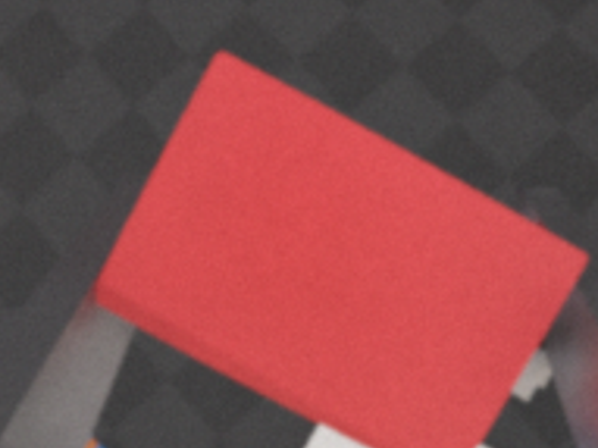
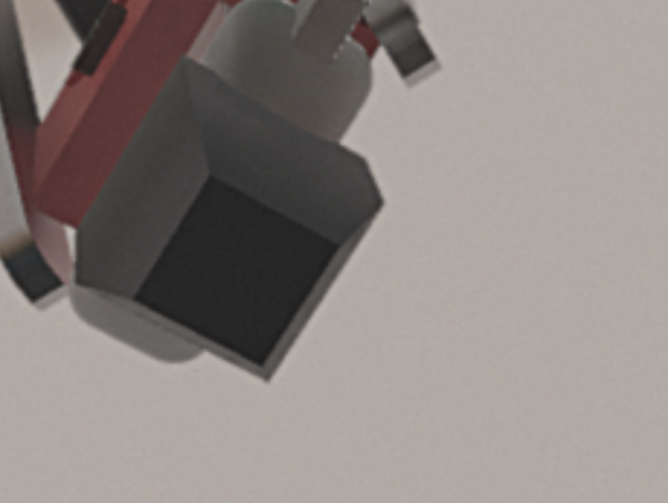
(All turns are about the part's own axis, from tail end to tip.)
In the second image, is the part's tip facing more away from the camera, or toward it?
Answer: toward
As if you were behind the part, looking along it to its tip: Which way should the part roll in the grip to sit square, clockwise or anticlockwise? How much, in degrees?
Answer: anticlockwise, 27°
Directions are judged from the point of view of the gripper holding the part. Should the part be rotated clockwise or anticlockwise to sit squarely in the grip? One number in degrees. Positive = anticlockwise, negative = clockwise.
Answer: 27
